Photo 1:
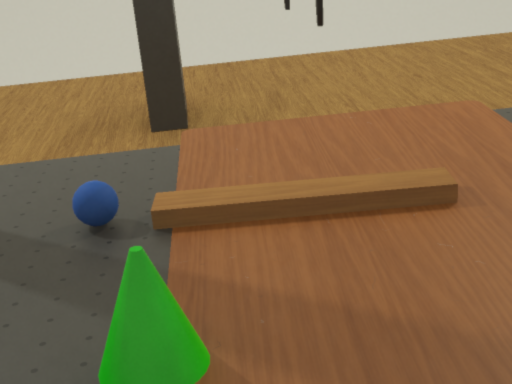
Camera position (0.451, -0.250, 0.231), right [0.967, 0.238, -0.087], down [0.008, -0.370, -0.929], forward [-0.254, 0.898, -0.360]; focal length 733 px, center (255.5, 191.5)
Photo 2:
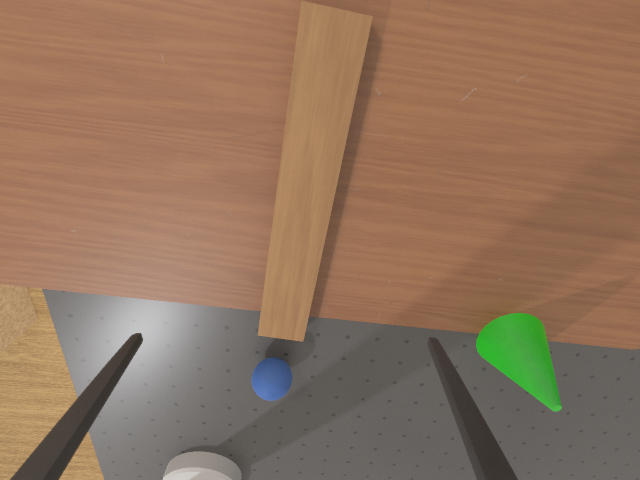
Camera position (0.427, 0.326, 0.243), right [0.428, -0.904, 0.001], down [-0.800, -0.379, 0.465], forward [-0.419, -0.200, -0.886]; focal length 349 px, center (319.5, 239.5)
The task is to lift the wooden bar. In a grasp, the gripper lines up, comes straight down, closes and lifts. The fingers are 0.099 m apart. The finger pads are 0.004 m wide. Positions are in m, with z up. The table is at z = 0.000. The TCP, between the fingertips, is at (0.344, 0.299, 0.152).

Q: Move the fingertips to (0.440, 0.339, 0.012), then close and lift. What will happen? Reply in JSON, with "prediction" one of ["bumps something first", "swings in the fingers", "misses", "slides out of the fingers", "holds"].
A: {"prediction": "holds"}

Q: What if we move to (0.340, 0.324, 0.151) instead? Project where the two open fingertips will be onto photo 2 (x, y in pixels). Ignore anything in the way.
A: (67, 319) and (357, 323)

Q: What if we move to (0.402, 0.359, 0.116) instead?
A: (49, 82) and (346, 89)

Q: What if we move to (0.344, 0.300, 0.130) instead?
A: (164, 297) and (411, 300)

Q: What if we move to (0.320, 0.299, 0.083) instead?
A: (189, 278) and (368, 281)

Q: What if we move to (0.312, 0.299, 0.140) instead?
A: (138, 369) and (376, 372)

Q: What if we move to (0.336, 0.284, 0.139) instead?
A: (190, 340) and (438, 343)

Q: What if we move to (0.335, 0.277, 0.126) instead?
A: (216, 326) and (443, 330)
